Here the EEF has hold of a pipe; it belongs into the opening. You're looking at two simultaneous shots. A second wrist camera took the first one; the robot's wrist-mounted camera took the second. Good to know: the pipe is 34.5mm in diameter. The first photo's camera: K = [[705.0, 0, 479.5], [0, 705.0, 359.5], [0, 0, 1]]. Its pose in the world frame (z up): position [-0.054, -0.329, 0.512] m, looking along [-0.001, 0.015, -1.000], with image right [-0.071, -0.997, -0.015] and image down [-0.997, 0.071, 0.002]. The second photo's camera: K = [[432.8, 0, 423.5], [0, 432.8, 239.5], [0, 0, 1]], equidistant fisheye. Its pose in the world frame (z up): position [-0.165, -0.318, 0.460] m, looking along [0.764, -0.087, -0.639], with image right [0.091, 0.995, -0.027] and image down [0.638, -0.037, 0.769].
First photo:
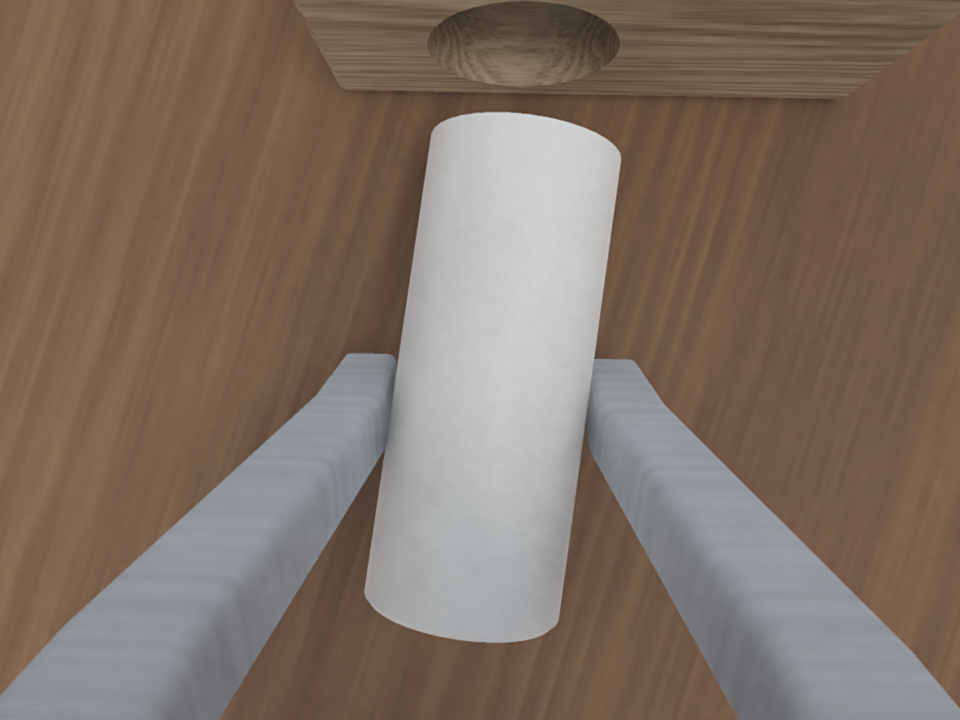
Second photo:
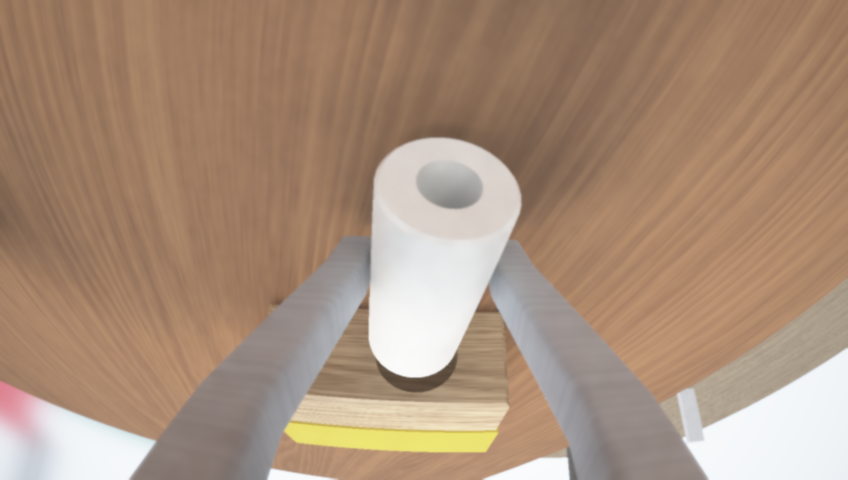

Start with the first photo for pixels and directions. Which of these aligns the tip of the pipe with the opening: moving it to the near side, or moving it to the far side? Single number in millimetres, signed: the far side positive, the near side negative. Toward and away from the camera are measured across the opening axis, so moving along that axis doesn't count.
0

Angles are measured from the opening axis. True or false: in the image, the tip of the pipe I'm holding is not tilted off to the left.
True

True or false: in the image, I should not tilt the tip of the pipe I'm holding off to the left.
False

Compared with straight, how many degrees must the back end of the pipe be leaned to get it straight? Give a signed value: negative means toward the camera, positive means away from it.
+2.7°

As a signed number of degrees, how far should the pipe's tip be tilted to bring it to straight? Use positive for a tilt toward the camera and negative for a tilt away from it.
+2.7°
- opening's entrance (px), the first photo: [522, 49]
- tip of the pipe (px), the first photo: [525, 151]
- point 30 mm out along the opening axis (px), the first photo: [518, 213]
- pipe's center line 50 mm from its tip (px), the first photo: [486, 424]
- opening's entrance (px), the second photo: [416, 354]
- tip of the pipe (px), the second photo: [413, 335]
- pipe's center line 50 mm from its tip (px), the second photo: [431, 262]
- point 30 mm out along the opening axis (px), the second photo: [415, 319]
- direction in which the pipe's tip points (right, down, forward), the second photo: [-0.12, 0.60, 0.79]
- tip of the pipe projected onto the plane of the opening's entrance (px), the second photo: [414, 355]
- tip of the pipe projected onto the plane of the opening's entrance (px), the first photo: [527, 48]

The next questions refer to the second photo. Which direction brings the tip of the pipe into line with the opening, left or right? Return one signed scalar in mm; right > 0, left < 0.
1

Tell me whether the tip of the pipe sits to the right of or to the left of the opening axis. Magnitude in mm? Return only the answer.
left, 1 mm
